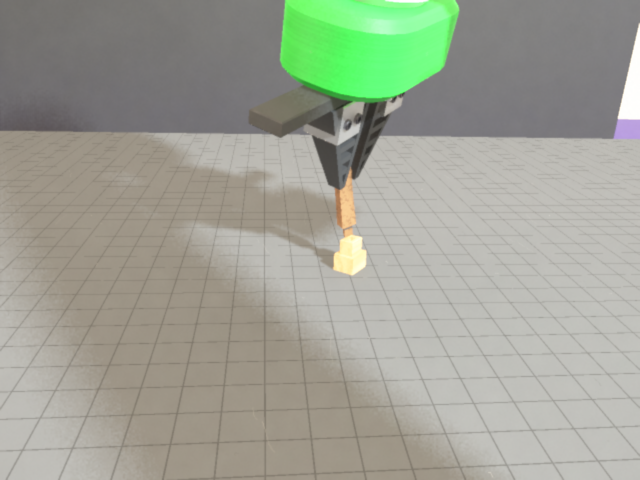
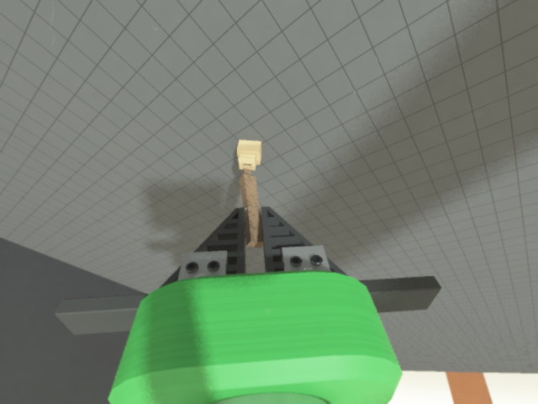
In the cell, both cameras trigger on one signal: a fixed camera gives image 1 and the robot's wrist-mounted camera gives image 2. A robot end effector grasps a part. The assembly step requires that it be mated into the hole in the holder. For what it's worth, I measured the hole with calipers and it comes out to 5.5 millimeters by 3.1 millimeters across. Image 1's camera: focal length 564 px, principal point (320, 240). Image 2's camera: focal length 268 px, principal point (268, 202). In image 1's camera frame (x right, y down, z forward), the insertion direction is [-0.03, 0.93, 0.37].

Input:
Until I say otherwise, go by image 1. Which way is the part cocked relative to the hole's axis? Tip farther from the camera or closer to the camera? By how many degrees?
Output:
Farther, 13°
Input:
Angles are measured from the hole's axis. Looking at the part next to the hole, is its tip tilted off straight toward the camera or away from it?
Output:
Its tip is tilted off away from the camera.
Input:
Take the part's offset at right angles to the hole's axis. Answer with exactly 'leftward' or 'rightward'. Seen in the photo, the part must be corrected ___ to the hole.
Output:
rightward
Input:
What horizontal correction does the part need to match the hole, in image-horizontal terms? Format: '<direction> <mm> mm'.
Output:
right 1.9 mm
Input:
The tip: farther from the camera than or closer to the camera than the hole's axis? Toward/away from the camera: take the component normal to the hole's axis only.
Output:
Farther
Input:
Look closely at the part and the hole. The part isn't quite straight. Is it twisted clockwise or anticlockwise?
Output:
clockwise
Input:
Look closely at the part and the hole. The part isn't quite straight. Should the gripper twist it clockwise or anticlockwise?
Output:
anticlockwise
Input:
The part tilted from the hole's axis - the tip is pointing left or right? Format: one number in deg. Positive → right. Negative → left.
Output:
+7
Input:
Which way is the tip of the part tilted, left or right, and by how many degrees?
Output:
Right, 7 degrees
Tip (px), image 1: (347, 235)
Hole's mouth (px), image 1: (351, 238)
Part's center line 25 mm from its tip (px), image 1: (343, 192)
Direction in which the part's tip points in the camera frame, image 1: [0.10, 0.83, 0.55]
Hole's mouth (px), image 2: (246, 166)
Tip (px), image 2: (246, 170)
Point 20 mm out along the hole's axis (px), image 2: (241, 191)
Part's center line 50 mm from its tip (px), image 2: (255, 243)
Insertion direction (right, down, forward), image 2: [0.10, -0.78, 0.61]
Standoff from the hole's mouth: 0.13 cm
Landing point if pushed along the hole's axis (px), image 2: (246, 168)
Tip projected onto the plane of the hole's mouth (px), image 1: (347, 237)
